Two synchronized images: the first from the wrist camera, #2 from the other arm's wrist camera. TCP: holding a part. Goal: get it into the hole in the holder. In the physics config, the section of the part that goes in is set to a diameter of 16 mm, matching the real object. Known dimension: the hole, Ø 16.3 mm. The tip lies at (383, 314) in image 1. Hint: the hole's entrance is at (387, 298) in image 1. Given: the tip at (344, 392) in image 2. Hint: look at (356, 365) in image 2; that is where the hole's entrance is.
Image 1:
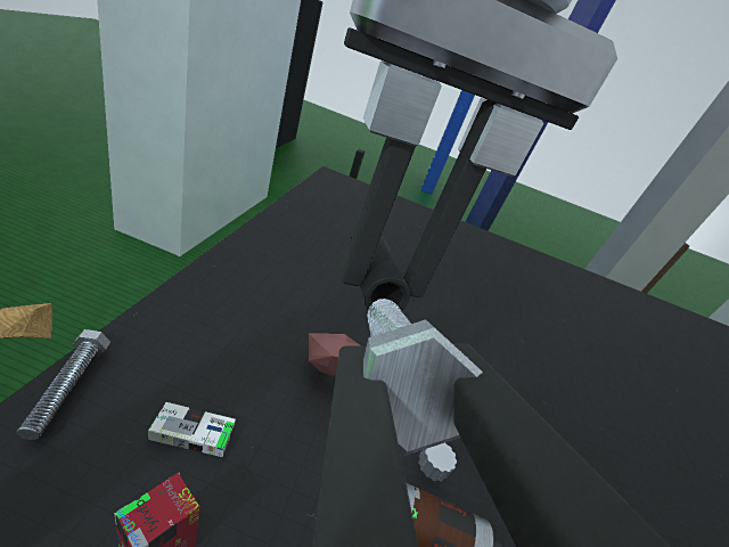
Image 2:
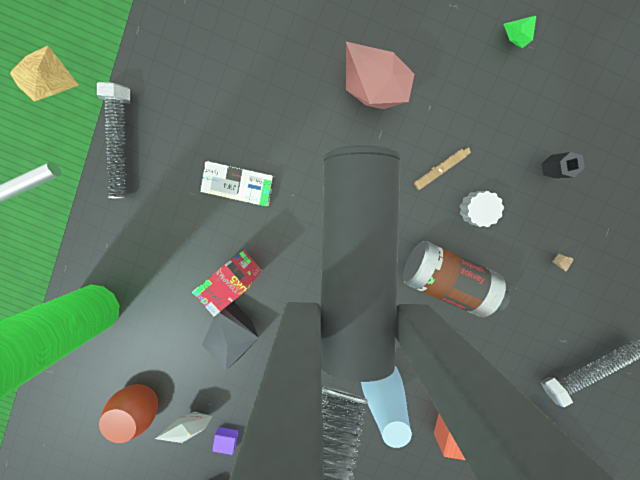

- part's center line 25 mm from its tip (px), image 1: (388, 324)
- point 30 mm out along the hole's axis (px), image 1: (401, 335)
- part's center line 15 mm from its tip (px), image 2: (334, 444)
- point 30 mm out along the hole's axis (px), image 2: (353, 459)
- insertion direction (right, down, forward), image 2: [0.02, -1.00, -0.02]
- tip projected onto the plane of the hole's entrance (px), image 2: (345, 361)
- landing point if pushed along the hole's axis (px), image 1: (379, 303)
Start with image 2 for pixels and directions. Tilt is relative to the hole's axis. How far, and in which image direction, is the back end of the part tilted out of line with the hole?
11° to the left
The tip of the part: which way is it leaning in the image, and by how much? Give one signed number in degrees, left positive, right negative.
-11°
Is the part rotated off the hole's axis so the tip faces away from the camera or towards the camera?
away
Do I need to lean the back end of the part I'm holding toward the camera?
No.
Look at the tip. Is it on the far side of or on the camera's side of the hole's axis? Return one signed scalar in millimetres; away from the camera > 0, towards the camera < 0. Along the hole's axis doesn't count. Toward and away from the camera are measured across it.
3
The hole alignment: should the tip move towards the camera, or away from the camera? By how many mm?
3 mm towards
